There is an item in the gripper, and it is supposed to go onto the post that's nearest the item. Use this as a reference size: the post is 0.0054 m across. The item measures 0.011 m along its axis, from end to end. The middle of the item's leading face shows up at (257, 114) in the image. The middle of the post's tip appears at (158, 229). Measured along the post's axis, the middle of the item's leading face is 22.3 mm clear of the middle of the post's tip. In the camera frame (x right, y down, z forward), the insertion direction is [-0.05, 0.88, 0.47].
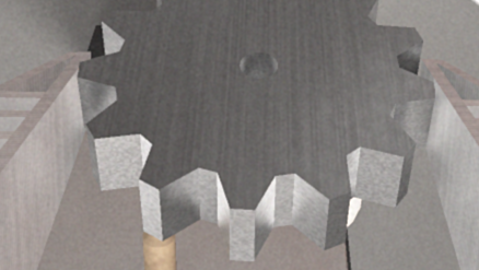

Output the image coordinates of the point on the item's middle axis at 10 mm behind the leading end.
(258, 68)
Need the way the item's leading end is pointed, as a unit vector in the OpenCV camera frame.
[-0.05, 0.81, 0.59]
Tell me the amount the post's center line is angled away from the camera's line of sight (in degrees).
44.9
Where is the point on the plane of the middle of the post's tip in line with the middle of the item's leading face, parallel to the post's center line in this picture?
(254, 219)
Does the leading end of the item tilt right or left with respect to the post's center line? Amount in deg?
0.8° right
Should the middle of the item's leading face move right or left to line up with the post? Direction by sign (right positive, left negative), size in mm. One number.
-16
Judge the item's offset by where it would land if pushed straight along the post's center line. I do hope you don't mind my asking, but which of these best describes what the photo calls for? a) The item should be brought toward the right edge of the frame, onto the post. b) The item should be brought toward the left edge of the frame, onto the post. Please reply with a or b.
b
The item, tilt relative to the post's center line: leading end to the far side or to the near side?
Far side
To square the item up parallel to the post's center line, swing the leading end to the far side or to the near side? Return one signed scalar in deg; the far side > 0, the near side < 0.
-7.8
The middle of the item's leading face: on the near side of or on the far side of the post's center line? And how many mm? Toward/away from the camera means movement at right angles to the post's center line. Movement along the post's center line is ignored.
1 mm to the far side
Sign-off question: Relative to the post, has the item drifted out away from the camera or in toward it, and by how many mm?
Out away from the camera, 1 mm
